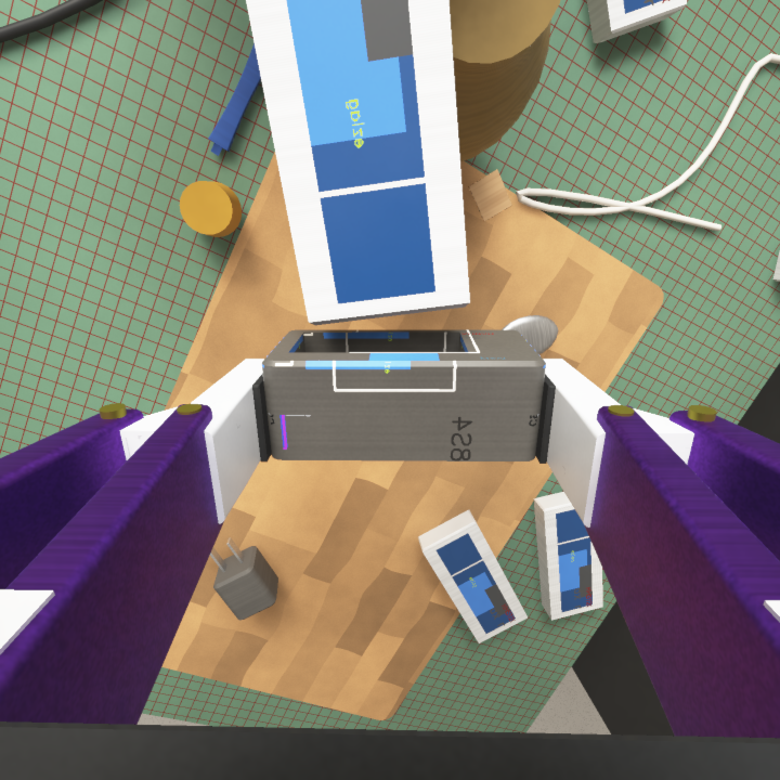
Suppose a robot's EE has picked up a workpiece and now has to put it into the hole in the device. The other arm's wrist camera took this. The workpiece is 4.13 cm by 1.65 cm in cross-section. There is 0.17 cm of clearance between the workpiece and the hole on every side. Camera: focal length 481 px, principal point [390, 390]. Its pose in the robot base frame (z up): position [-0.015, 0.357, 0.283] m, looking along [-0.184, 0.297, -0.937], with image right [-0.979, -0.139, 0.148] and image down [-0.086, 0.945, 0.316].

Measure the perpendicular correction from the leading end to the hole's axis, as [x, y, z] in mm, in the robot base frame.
[3.3, 0.7, 4.0]
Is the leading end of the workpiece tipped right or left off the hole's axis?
Right
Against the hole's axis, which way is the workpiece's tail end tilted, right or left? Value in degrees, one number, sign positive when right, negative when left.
-7
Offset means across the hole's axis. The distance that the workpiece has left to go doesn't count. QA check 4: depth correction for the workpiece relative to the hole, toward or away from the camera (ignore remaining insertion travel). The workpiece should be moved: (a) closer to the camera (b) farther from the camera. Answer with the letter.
a
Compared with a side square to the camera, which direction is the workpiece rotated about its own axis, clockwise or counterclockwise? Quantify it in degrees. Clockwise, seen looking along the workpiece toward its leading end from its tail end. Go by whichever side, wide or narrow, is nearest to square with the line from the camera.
3° clockwise
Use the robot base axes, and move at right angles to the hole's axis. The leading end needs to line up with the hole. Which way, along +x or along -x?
+x
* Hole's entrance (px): [379, 341]
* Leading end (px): [389, 310]
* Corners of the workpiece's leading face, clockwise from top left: [323, 313], [458, 297], [464, 307], [315, 325]
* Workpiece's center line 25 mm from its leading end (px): [377, 213]
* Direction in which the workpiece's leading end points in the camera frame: [0.13, 0.92, 0.36]
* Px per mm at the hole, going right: 3.7
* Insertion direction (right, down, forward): [0.01, 0.93, 0.36]
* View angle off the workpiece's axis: 78°
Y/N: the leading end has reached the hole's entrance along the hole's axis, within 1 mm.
No
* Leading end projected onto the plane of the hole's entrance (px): [390, 337]
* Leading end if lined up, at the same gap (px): [379, 314]
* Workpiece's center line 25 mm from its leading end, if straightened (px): [389, 212]
